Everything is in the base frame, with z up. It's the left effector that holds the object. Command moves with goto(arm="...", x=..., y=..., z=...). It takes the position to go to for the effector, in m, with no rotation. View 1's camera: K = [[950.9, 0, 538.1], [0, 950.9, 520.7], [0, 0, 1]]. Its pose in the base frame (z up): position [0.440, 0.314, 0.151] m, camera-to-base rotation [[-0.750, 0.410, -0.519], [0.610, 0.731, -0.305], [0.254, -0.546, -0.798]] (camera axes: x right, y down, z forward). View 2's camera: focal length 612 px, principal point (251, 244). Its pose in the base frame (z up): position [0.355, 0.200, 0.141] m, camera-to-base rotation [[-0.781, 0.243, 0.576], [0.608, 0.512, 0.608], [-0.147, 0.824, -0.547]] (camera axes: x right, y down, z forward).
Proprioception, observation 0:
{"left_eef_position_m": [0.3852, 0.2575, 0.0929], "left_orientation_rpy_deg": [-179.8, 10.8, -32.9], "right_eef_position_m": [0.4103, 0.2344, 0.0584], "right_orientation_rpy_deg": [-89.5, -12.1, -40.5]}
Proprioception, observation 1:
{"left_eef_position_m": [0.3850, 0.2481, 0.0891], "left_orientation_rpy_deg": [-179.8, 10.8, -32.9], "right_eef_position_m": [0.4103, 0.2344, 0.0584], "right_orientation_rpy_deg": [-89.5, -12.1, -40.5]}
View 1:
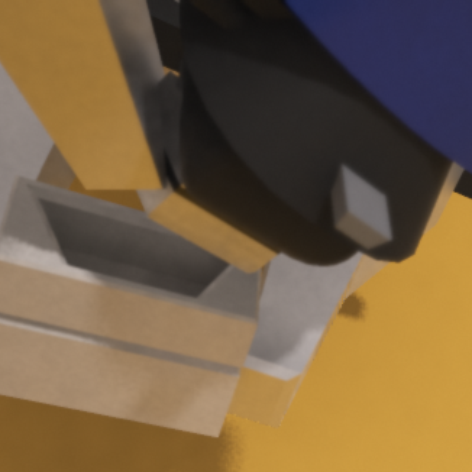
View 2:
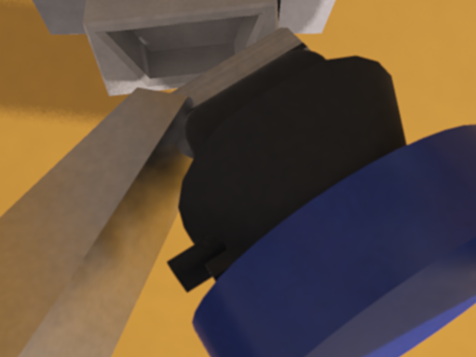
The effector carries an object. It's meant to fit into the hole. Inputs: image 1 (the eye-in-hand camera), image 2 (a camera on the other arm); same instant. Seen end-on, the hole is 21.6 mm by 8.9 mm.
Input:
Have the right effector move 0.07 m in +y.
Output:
goto(arm="right", x=0.4103, y=0.3044, z=0.0584)

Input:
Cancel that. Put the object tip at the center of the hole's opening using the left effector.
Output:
goto(arm="left", x=0.3900, y=0.2441, z=0.0831)
